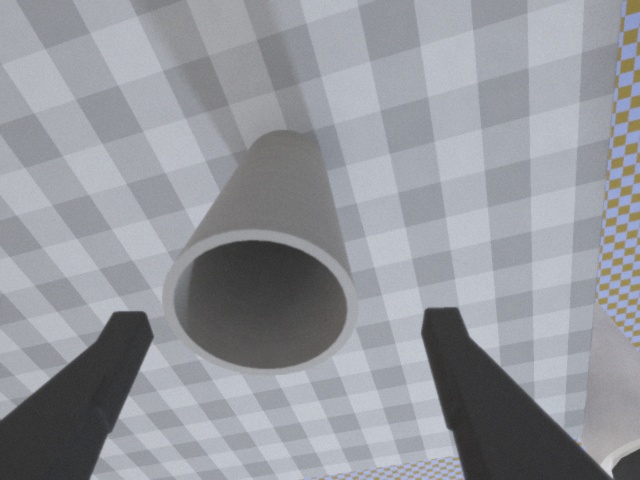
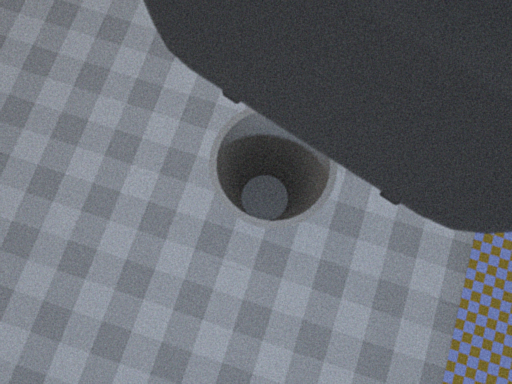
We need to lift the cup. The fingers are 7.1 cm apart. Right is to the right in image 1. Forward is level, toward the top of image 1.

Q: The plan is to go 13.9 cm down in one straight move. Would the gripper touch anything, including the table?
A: Yes
